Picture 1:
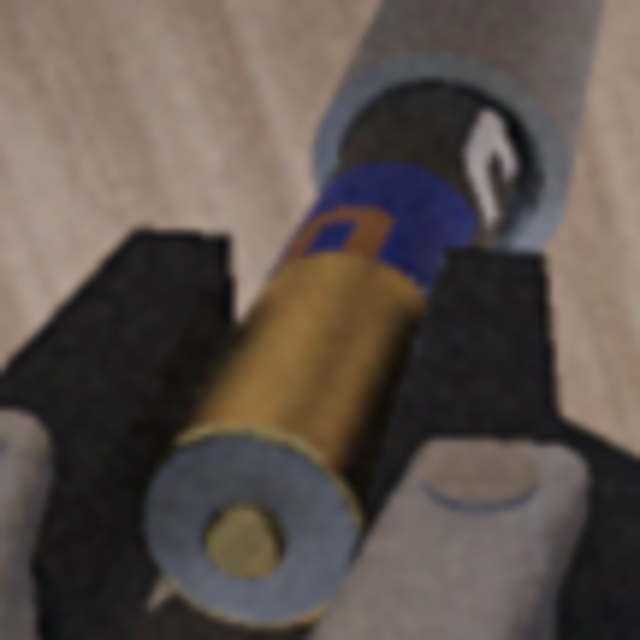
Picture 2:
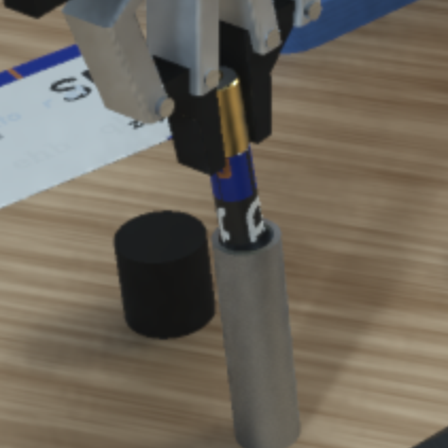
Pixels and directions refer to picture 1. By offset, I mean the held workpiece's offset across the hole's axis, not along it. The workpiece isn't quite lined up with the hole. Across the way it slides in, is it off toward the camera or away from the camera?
toward
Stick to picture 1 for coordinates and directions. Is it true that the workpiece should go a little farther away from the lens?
Yes
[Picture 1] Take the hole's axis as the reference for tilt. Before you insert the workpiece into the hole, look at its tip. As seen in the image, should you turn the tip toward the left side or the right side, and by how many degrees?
The left side, 3 degrees
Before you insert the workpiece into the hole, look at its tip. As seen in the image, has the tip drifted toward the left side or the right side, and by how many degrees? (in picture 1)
The right side, 3 degrees
